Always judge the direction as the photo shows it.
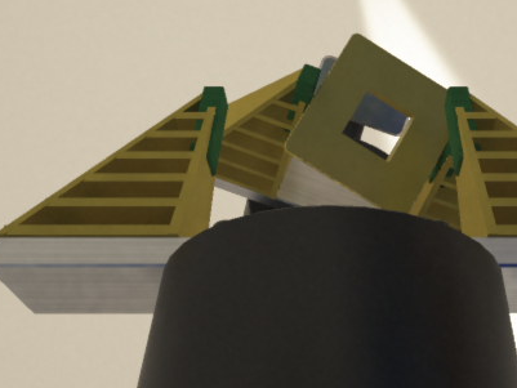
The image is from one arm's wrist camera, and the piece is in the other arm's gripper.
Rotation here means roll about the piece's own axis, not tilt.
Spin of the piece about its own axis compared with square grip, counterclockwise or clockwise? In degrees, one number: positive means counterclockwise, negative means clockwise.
-11
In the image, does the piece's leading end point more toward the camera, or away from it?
toward
